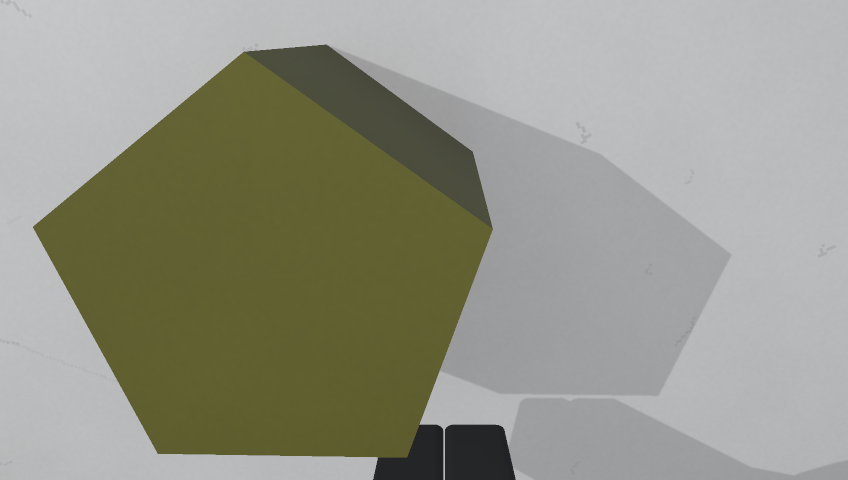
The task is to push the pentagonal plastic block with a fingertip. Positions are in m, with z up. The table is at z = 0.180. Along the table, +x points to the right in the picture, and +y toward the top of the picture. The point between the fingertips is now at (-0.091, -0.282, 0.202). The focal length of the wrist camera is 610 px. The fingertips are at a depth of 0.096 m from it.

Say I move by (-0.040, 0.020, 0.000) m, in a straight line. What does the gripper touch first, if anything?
The pentagonal plastic block

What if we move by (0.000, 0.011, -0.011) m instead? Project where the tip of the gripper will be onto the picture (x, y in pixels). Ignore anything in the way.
(444, 366)
